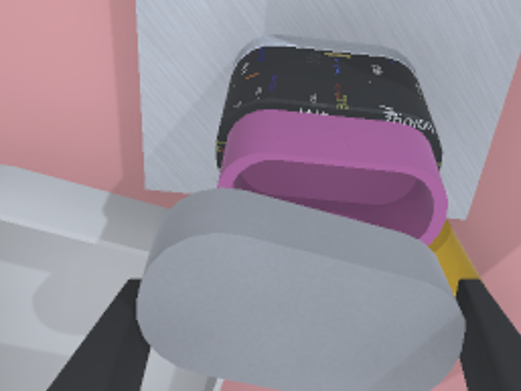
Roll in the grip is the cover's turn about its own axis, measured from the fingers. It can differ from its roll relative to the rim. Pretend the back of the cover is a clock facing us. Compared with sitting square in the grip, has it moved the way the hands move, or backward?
It has moved the way the hands move, 18°.

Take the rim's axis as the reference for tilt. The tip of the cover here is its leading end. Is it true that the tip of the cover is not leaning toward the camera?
Yes

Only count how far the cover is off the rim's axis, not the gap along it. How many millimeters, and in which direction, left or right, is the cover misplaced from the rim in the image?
7 mm, left

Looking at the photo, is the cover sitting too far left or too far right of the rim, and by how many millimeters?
Too far left, 7 mm

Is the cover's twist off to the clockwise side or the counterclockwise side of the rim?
clockwise

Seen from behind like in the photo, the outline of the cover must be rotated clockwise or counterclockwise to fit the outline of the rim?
counterclockwise

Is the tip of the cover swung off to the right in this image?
No.

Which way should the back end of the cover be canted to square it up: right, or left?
It should be canted left.

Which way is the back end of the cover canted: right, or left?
It's canted right.
